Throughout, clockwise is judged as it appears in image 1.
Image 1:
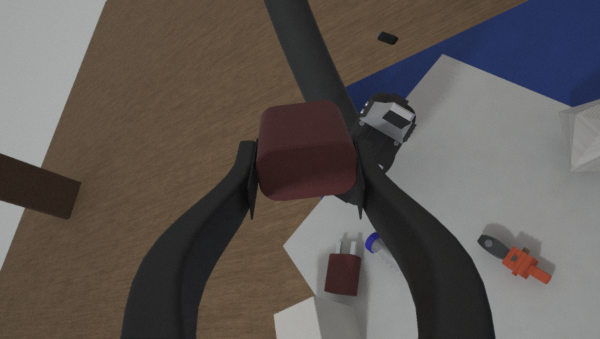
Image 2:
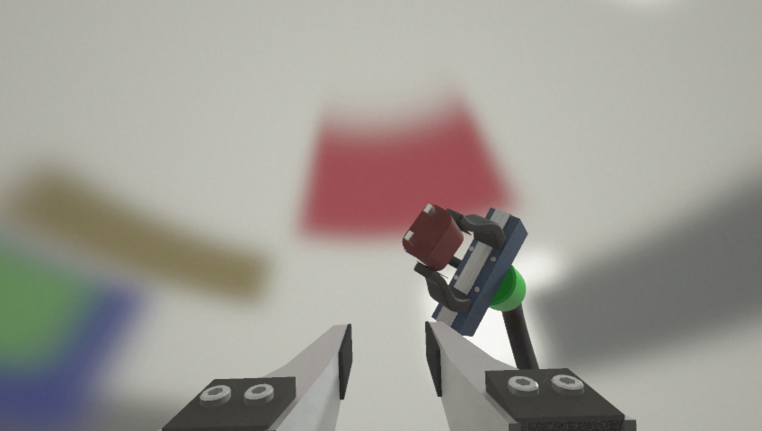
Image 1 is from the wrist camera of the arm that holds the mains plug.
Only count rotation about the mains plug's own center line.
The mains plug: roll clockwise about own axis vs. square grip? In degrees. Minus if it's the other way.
-5
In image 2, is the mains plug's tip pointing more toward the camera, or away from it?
Toward
